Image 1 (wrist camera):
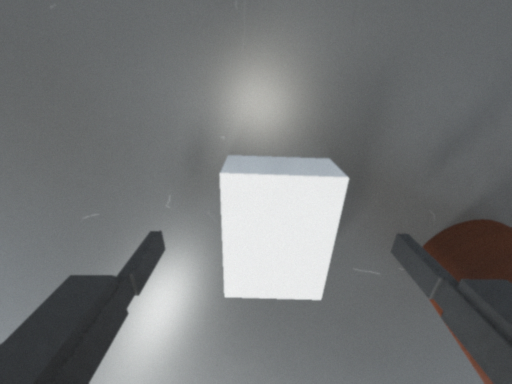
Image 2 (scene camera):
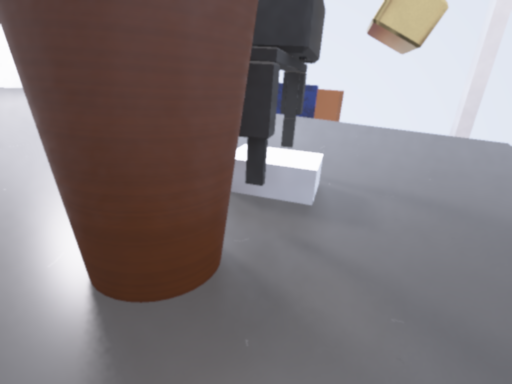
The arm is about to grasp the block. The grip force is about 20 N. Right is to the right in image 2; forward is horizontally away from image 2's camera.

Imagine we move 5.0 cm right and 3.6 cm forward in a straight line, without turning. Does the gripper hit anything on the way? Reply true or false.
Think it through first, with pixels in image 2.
Path of the gripper's tip: (274, 160) to (331, 153)
Height above the table: 2.0 cm to 2.0 cm
After 3.5 cm, a finger hits the block at (309, 169).
Answer: true
